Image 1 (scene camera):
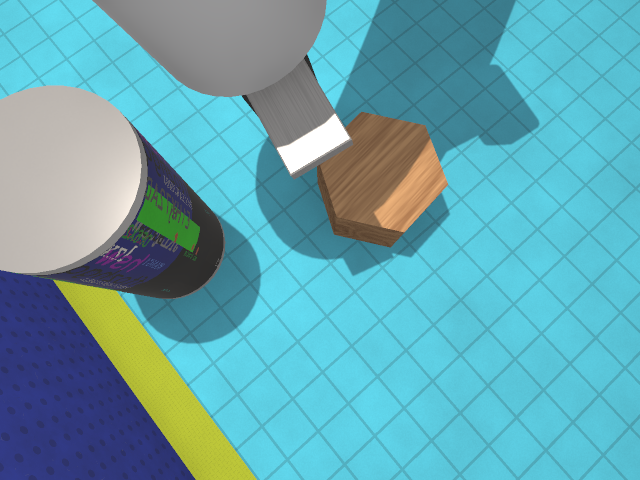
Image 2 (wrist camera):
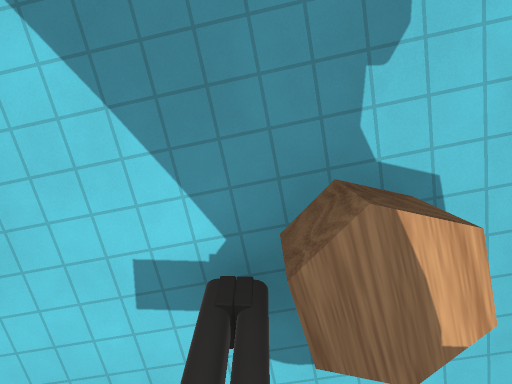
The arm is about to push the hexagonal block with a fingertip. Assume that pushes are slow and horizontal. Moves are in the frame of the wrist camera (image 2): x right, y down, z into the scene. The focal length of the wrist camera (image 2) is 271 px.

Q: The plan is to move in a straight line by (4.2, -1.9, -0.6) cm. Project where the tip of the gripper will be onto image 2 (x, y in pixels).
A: (330, 258)

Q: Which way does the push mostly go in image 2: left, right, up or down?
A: right

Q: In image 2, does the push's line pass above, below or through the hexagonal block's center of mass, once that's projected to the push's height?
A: Above it

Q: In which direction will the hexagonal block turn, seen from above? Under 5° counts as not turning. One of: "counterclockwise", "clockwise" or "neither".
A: clockwise

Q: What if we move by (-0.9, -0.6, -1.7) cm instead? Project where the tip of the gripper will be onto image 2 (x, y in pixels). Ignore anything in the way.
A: (211, 300)

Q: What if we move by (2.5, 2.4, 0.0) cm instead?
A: (291, 350)

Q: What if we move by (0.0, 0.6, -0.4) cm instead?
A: (236, 314)

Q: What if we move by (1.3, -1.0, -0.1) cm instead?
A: (264, 275)
